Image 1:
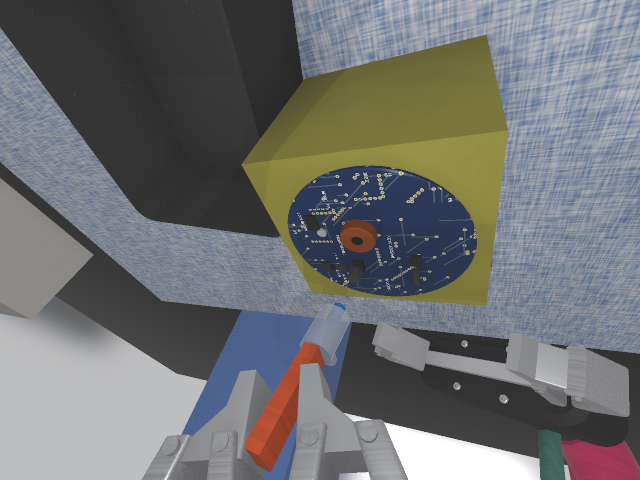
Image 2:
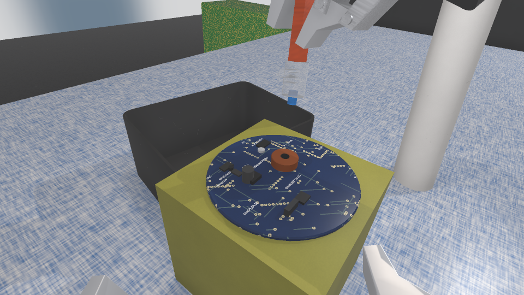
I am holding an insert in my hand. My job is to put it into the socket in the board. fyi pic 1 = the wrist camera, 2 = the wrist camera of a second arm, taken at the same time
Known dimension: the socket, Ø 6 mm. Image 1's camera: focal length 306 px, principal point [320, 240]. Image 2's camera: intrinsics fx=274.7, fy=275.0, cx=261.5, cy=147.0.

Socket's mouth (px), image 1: [357, 241]
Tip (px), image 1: [340, 306]
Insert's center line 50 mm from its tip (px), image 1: [276, 423]
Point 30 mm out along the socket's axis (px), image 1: [343, 291]
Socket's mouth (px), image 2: [285, 156]
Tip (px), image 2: [291, 104]
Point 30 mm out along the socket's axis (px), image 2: [290, 115]
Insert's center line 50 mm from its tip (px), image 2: [304, 8]
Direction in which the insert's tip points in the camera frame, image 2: [-0.09, 0.94, 0.34]
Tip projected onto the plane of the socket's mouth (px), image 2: [284, 156]
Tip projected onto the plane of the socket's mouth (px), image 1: [357, 241]

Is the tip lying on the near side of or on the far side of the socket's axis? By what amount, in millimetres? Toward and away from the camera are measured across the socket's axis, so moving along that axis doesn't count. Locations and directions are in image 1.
0 mm

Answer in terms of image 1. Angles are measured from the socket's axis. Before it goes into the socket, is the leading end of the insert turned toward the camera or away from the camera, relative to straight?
away

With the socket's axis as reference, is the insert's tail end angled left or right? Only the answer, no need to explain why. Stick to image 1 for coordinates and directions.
Left

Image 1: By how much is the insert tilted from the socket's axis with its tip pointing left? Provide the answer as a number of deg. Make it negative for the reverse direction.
-11

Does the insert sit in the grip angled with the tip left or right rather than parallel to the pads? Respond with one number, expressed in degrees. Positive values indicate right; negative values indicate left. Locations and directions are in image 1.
24
